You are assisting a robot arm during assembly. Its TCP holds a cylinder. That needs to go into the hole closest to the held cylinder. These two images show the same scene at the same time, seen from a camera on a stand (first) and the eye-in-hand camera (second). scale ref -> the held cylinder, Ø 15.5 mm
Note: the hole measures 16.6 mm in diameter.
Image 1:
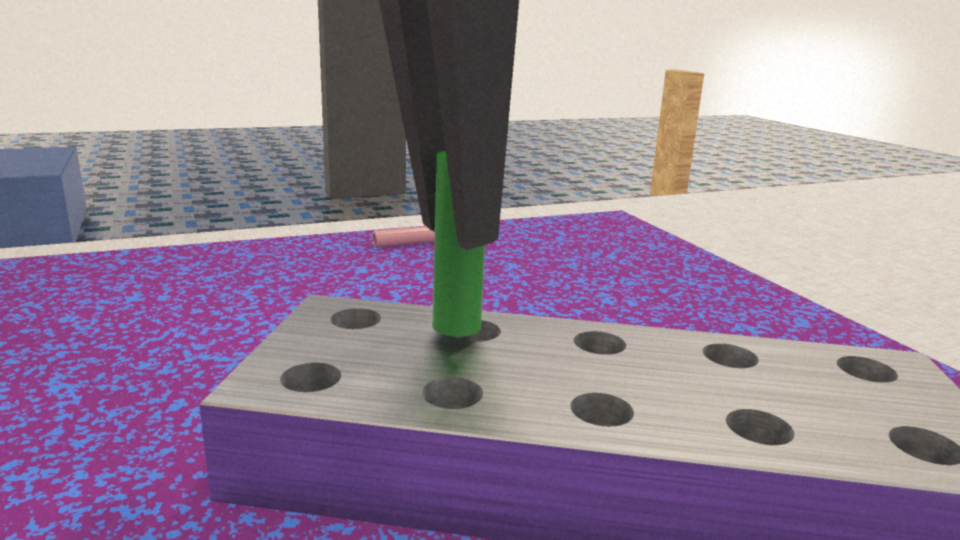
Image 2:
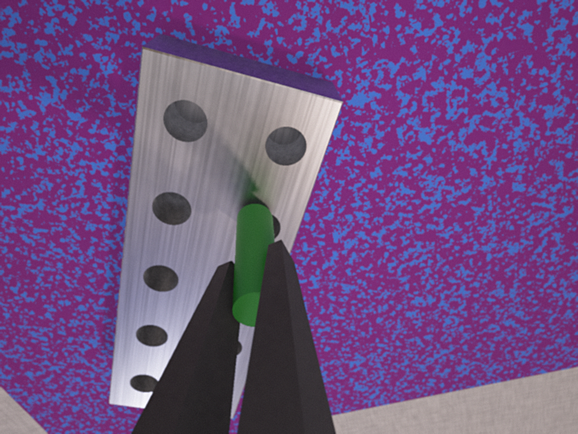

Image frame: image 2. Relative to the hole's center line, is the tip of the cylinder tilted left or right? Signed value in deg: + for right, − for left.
-2
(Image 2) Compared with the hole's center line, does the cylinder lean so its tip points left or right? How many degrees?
left, 2 degrees
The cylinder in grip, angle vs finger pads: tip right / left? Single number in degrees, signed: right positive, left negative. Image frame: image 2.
-2
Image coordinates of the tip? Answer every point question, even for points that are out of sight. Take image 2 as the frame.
(254, 219)
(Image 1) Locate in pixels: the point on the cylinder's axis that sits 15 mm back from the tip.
(458, 281)
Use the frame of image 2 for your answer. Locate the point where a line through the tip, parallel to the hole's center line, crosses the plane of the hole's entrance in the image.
(254, 215)
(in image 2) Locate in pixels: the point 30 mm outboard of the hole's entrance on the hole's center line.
(261, 270)
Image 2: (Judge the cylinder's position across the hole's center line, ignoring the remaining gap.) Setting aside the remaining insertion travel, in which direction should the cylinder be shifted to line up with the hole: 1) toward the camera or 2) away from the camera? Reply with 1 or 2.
2
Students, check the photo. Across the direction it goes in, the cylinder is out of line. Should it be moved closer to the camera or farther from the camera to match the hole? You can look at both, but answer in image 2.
Farther
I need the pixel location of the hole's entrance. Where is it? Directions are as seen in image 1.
(475, 330)
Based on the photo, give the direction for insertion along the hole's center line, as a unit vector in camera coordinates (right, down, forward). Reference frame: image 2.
[-0.04, -0.52, 0.85]
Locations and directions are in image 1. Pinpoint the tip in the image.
(456, 326)
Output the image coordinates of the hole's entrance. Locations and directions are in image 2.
(262, 227)
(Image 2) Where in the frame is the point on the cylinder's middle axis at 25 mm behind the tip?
(255, 254)
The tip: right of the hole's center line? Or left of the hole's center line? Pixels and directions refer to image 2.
left
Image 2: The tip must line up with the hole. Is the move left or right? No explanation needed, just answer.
right
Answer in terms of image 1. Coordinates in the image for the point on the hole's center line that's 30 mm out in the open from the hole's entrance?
(478, 241)
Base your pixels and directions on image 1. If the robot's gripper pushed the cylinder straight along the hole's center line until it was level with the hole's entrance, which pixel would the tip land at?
(456, 334)
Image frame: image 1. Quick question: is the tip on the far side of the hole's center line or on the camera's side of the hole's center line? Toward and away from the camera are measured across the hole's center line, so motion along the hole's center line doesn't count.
camera's side
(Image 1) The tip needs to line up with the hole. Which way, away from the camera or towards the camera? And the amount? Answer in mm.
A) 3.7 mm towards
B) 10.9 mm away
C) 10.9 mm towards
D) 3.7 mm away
D
